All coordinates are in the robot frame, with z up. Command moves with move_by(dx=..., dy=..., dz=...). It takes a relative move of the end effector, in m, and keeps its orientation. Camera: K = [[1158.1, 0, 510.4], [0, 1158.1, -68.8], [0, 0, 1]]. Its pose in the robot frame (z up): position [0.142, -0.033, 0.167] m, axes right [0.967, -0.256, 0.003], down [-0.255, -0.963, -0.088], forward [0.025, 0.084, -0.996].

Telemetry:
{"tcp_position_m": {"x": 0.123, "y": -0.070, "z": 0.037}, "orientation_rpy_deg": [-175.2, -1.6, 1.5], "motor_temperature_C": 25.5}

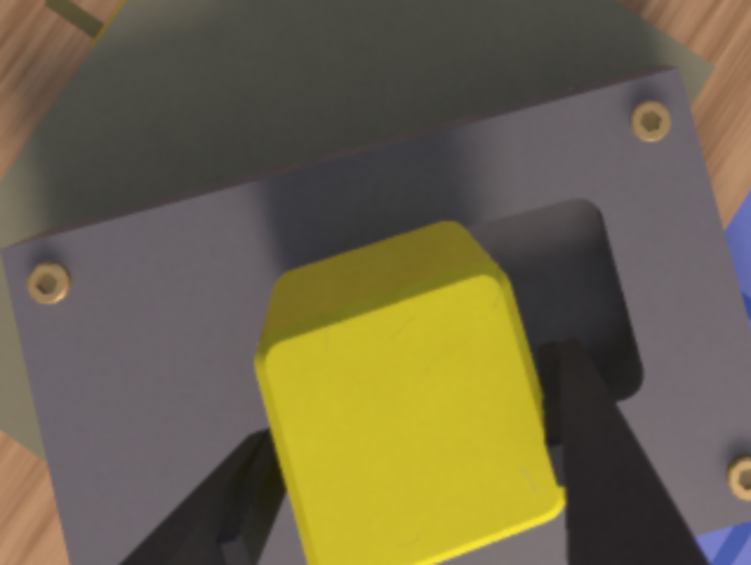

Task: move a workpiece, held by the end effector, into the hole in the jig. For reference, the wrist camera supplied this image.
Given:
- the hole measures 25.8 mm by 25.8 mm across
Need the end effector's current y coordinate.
-0.070 m
